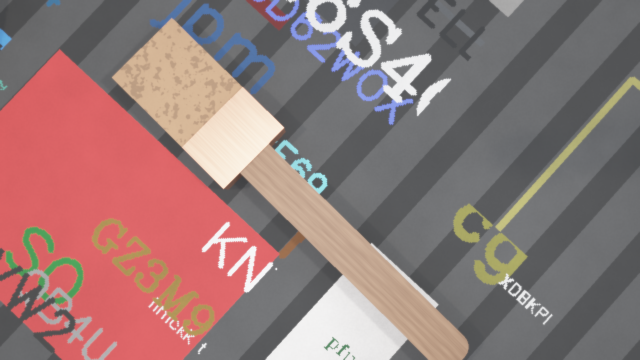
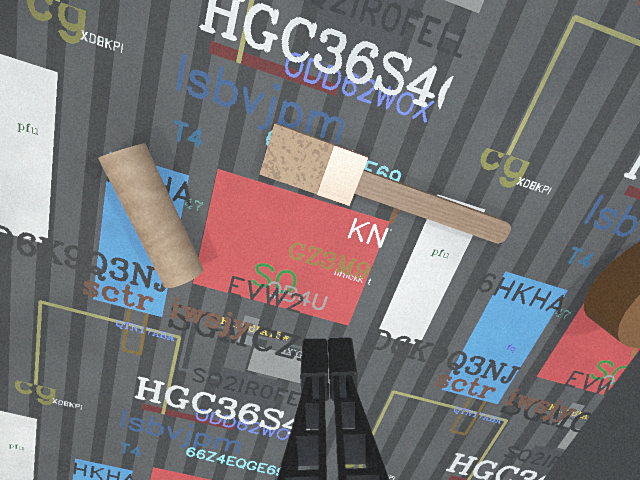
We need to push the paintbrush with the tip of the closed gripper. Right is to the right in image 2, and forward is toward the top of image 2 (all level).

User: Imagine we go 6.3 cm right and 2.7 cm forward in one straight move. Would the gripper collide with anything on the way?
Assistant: No
